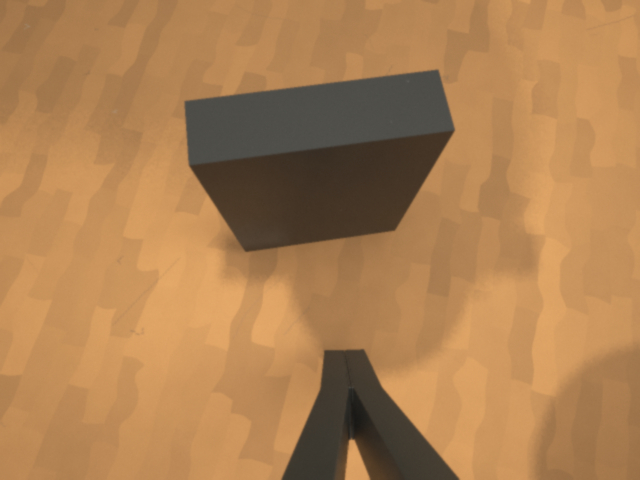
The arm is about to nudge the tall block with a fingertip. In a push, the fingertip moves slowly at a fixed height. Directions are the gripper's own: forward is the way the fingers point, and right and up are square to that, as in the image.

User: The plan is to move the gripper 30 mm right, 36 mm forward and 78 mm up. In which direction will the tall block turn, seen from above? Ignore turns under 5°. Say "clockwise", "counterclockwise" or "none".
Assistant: counterclockwise
